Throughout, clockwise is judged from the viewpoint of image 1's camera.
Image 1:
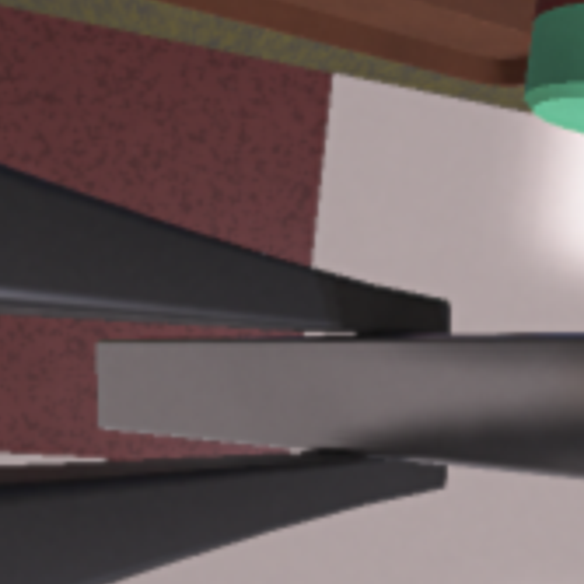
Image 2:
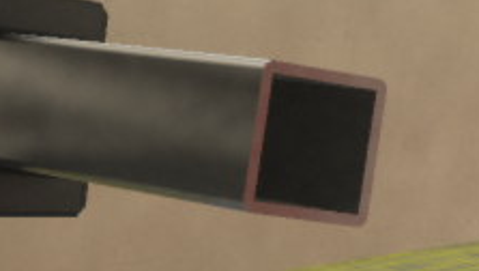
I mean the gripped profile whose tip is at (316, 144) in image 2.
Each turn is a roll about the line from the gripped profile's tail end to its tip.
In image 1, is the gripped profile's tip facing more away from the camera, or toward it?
Away
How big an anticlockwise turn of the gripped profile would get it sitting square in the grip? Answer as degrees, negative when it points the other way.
-2
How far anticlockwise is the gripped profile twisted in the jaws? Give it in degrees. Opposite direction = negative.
2
